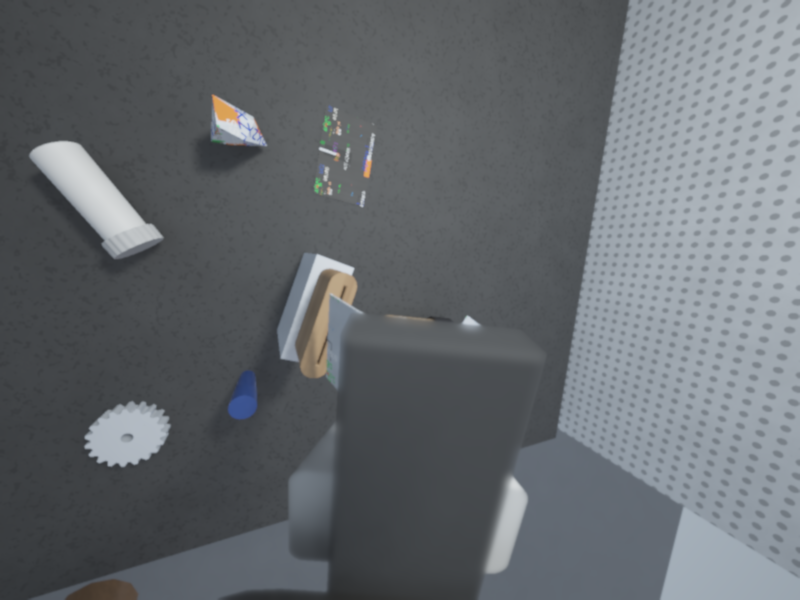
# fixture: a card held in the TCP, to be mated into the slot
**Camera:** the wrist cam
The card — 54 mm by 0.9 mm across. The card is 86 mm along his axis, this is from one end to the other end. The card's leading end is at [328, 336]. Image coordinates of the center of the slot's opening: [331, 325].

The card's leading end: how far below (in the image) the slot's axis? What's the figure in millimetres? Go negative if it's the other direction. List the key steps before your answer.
Tip at [328, 336], slot at [331, 325]
Gap along the axis ≈ 14.9 mm
Pushed straight in, it lands at [323, 330]
Its miss has a component of 3.6 px toward the bottom of the picture
Scale that way ≈ 1.49 px/mm
Offset = 3.6 / 1.49 = 2.4 mm
Answer: 2.4
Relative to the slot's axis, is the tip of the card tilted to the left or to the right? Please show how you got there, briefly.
Tip at [328, 336]
10 mm back along its center line: [335, 343]
If it were straight, that would be at [331, 341]
The difference has a component of 4.1 px to the right
At about 1.77 px/mm, that's 4.1 / 1.77 = 2.3 mm
Its back end leans asin(2.3 / 10) = 13° that way, so its tip points to the left
Answer: left
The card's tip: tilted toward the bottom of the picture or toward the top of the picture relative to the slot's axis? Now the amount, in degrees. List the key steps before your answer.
Tip at [328, 336]
10 mm back along its center line: [335, 343]
If it were straight, that would be at [331, 341]
The difference has a component of 2.4 px toward the bottom of the picture
At about 1.67 px/mm, that's 2.4 / 1.67 = 1.4 mm
Its back end leans asin(1.4 / 10) = 8° that way, so its tip points toward the top of the picture
Answer: up, 8°
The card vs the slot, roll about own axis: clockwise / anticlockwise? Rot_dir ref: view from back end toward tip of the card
anticlockwise
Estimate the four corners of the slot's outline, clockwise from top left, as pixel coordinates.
[343, 287], [346, 287], [319, 364], [316, 363]
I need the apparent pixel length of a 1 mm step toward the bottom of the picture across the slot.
1.5
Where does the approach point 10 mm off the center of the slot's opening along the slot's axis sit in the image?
[334, 329]
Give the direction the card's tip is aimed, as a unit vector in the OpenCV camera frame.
[-0.61, -0.28, 0.74]
